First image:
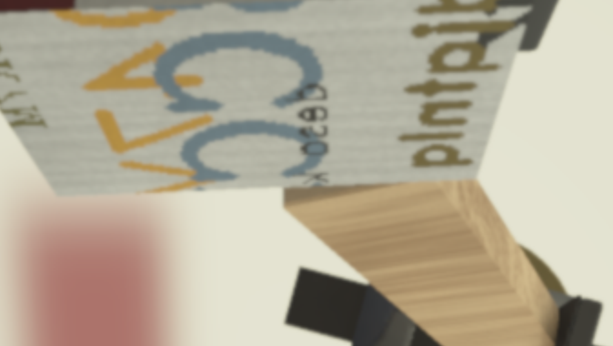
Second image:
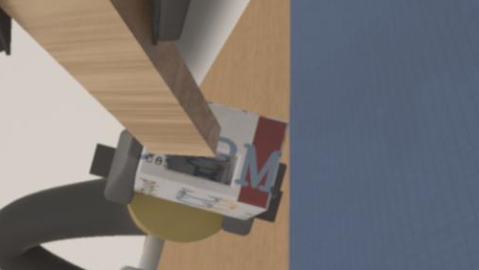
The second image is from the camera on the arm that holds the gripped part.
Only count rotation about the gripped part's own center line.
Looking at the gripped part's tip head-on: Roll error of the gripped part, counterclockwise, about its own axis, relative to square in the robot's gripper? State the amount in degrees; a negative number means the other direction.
+16

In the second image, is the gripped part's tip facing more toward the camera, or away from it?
away
